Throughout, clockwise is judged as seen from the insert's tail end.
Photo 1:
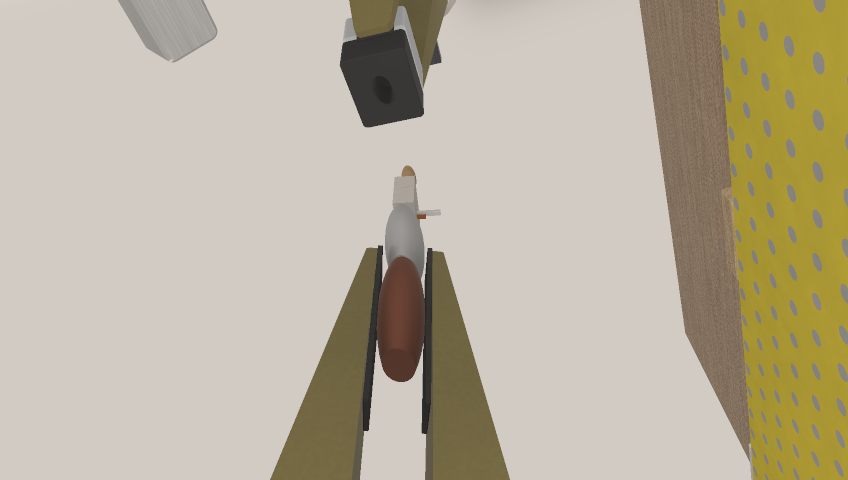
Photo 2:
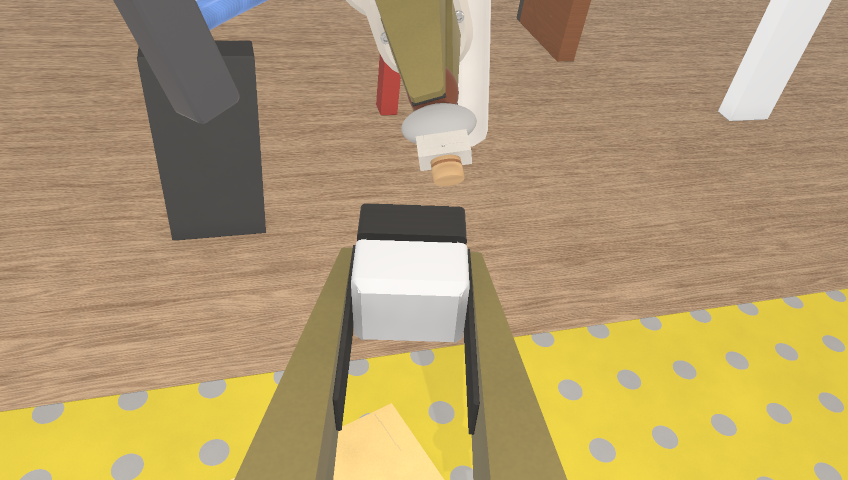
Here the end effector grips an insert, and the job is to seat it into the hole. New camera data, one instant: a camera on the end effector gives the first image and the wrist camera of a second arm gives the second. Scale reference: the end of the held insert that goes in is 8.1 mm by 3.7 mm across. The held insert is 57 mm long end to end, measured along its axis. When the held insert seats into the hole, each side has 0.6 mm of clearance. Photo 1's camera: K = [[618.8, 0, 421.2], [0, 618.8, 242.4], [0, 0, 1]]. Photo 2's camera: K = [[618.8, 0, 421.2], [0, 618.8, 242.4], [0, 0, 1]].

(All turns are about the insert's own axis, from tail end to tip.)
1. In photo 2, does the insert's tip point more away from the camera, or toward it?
toward
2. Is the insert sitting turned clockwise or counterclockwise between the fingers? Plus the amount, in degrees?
counterclockwise, 8.3 degrees
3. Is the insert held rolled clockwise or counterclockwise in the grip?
counterclockwise
